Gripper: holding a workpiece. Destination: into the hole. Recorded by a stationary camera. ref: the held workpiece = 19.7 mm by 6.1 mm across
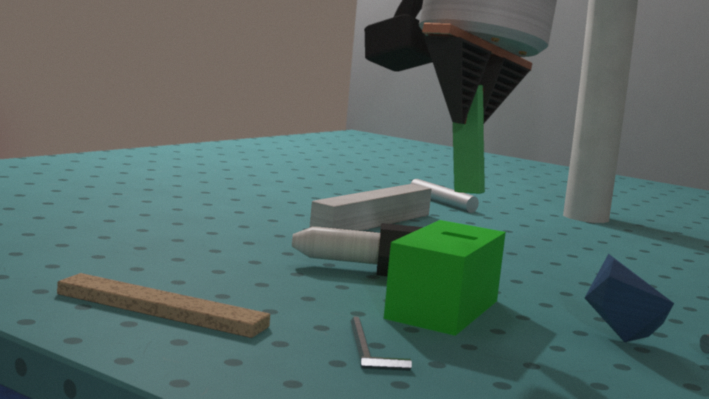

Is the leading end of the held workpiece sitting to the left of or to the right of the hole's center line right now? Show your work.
Lower end at (469, 192), hole at (459, 235)
Gap along the axis ≈ 27.8 mm
Pushed straight in, it lands at (464, 235)
Its miss has a component of 5.1 px to the right
Scale that way ≈ 1.58 px/mm
Offset = 5.1 / 1.58 = 3.2 mm
=> right

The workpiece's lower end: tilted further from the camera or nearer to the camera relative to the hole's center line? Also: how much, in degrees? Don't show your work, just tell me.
3 deg nearer

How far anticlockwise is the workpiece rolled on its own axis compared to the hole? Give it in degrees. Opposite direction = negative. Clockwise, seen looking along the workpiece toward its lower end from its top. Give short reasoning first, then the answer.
Across its lower end, its midline runs from (457, 192) to (481, 193)
Matched to the hole, that would run from (455, 192) to (483, 193)
So it's rolled about 15° clockwise
=> -15

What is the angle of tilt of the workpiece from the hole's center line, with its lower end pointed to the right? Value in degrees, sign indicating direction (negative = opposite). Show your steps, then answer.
Lower end at (469, 192)
30 mm back along its center line: (468, 145)
If it were straight, that would be at (474, 145)
The difference has a component of 6.7 px to the left
At about 1.61 px/mm, that's 6.7 / 1.61 = 4.2 mm
Its top leans asin(4.2 / 30) = 8° that way, so its lower end points to the right
=> 8

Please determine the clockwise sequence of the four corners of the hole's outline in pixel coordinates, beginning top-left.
(439, 233), (444, 231), (479, 237), (474, 240)

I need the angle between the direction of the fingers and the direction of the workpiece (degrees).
15

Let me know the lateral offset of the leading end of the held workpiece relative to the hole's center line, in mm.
3.9
